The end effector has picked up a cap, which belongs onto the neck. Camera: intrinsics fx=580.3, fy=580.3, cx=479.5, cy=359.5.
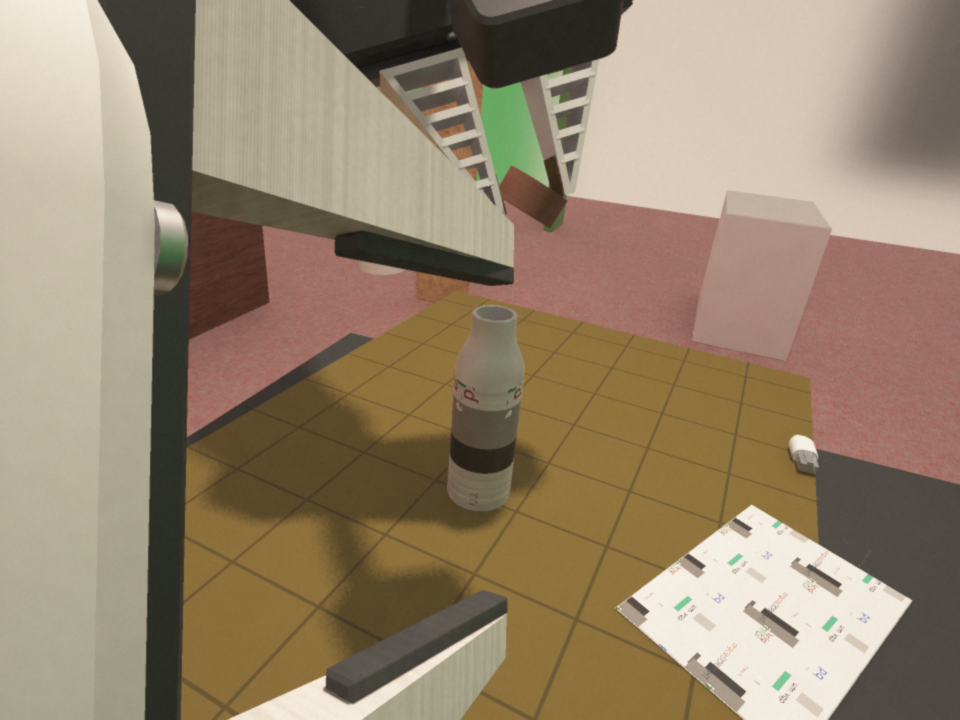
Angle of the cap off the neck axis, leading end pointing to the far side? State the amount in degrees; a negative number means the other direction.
-10.8
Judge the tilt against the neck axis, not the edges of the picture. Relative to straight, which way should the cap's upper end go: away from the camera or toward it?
Its upper end should go toward the camera.
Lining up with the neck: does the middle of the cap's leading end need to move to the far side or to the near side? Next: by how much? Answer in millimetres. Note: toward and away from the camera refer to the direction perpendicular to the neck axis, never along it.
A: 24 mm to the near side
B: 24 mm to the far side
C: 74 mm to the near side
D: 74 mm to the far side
B
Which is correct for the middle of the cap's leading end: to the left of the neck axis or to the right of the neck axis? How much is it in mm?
Right, 9 mm
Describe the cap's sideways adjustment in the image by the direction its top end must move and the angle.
Left, 26.0°
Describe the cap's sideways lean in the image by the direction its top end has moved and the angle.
Right, 26.0°
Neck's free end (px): (494, 313)
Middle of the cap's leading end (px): (522, 211)
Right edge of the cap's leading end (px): (550, 228)
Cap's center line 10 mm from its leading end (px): (534, 191)
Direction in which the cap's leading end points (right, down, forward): [-0.51, 0.82, 0.26]
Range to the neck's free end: 32.1 cm
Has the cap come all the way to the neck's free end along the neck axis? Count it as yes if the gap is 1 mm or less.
No
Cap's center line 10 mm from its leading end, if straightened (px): (524, 189)
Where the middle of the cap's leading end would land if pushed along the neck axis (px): (509, 332)
